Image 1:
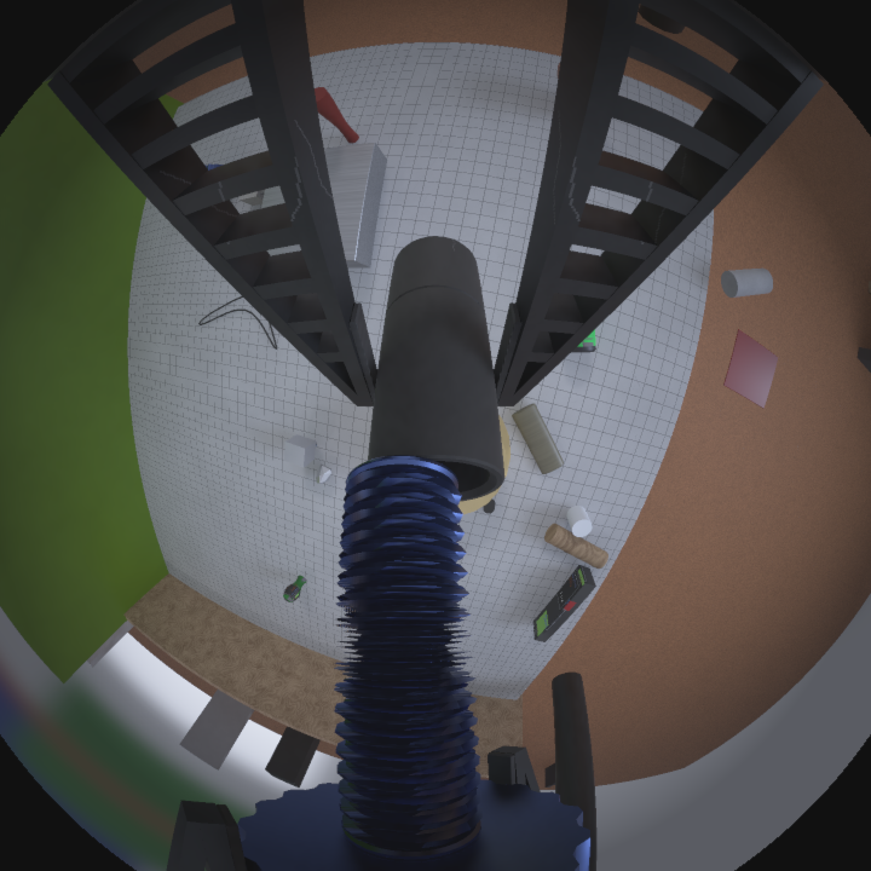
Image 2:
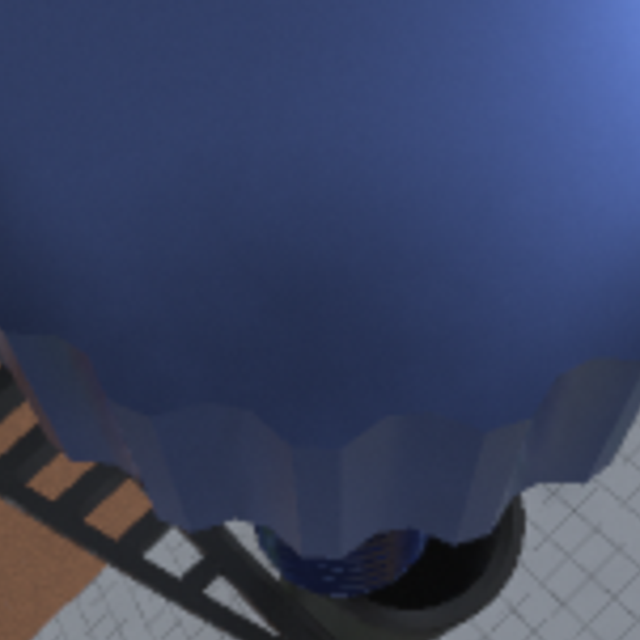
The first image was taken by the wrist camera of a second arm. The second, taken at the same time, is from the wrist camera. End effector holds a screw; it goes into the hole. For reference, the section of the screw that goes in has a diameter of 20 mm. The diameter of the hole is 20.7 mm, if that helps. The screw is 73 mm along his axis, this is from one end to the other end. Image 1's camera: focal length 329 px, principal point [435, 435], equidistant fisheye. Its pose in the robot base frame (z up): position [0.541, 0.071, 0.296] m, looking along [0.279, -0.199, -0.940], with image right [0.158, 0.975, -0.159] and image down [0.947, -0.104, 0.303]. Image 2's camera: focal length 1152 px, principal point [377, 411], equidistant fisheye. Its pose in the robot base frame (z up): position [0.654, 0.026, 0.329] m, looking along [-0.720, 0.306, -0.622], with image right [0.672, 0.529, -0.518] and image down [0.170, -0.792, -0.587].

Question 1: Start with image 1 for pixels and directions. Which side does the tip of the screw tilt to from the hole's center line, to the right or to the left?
left

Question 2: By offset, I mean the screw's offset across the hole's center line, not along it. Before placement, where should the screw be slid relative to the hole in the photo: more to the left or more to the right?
It should be slid more to the right.

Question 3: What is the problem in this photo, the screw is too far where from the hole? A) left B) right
A

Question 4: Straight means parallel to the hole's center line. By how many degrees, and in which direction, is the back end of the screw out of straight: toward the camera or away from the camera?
9.4°, toward the camera

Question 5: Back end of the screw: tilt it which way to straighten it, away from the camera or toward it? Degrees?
Away from the camera, 9.4°

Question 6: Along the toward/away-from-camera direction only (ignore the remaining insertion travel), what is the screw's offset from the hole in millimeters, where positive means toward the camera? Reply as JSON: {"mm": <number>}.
{"mm": 5.1}

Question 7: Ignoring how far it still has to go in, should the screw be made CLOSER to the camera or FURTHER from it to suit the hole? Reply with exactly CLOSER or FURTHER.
FURTHER
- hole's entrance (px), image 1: [435, 485]
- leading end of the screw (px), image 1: [402, 483]
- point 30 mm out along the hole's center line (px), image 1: [435, 647]
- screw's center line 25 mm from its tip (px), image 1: [402, 633]
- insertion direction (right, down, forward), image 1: [0.00, -0.89, 0.46]
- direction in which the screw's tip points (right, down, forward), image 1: [-0.04, -0.80, 0.60]
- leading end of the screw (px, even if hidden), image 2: [341, 513]
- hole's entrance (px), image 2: [411, 516]
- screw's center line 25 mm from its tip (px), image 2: [342, 416]
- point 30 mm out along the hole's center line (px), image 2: [460, 445]
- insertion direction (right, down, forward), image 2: [-0.11, 0.29, 0.95]
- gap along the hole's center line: 1.7 mm
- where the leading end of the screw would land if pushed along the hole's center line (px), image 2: [340, 517]
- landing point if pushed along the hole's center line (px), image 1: [402, 474]

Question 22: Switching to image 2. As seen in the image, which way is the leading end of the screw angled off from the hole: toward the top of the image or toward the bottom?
bottom
